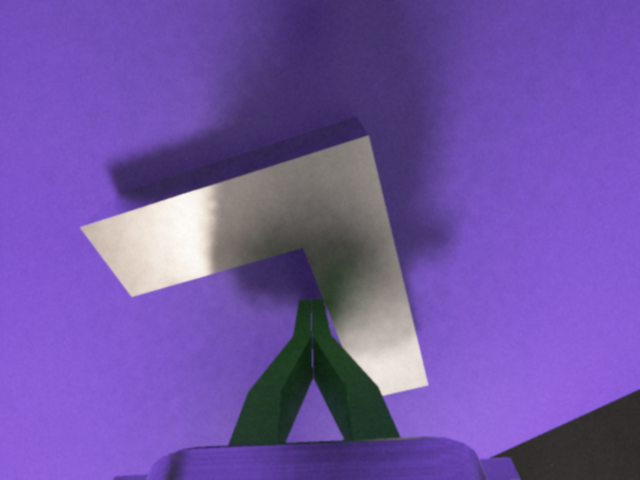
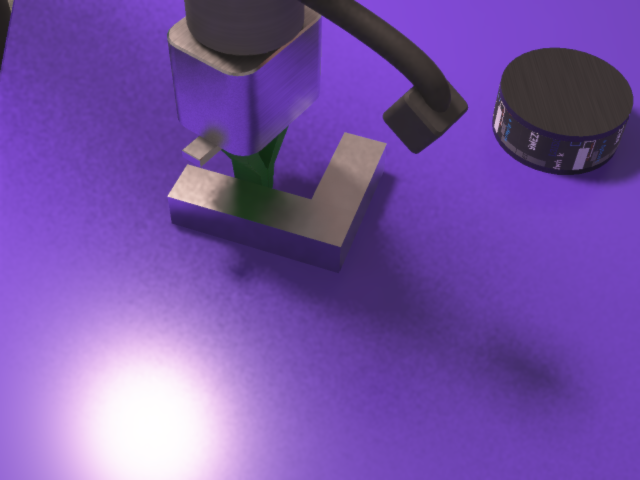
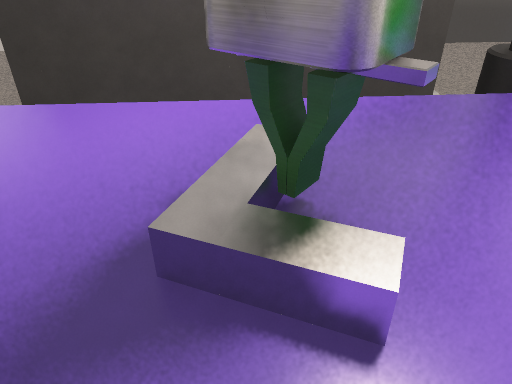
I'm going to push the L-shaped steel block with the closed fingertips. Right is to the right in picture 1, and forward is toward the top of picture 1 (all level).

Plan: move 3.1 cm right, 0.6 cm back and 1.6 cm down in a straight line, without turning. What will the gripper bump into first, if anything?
The L-shaped steel block
